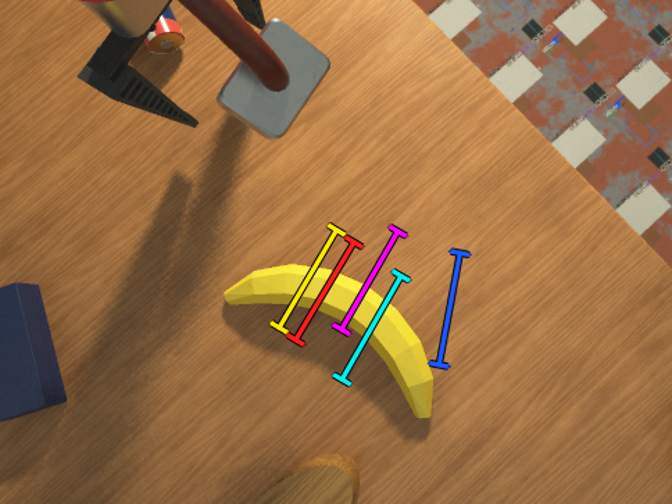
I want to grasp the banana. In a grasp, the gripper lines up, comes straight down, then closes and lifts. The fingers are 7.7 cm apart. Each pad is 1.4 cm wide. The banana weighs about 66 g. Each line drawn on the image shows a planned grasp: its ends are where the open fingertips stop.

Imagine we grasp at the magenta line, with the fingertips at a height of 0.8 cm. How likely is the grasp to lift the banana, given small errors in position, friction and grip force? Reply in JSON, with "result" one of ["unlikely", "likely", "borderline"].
{"result": "likely"}
